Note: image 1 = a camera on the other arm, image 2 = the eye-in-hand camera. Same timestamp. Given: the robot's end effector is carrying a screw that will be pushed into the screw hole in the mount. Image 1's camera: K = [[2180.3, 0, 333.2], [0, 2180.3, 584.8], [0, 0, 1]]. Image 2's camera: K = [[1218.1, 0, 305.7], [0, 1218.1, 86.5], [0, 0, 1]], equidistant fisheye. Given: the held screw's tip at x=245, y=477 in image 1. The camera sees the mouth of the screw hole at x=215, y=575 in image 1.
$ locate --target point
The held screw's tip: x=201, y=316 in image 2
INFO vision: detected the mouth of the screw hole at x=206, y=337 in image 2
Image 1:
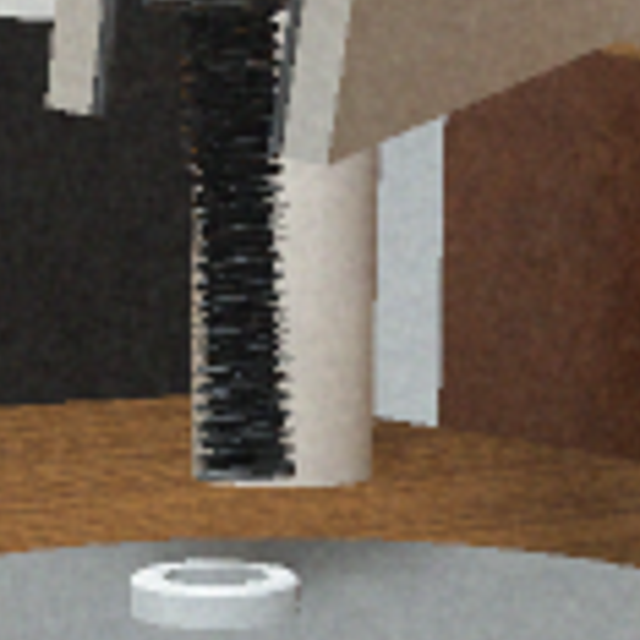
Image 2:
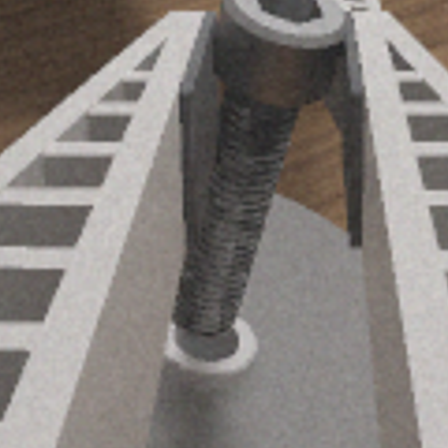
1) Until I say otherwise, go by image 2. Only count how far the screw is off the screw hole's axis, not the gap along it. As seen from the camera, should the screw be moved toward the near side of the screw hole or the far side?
far

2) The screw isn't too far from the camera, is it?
No, it isn't.

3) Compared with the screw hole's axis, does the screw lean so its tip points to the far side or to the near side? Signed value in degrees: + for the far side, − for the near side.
+2

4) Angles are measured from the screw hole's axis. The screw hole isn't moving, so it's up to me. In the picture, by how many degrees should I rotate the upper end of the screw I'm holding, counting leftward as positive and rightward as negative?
3°

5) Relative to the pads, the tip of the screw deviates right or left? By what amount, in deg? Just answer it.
14° left

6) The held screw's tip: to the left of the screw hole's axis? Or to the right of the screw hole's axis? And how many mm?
1.3 mm left

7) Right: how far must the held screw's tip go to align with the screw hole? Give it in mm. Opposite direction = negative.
+1.3
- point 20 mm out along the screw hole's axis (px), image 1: x=215, y=359
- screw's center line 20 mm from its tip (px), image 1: x=237, y=263
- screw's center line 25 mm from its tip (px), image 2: x=238, y=183
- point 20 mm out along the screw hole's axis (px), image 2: x=226, y=235
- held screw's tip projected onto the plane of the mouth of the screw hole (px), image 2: x=193, y=358
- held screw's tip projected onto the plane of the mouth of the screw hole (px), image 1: x=245, y=566

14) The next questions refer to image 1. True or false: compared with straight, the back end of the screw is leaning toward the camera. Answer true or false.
false

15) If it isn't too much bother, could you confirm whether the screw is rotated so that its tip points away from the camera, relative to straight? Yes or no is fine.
No
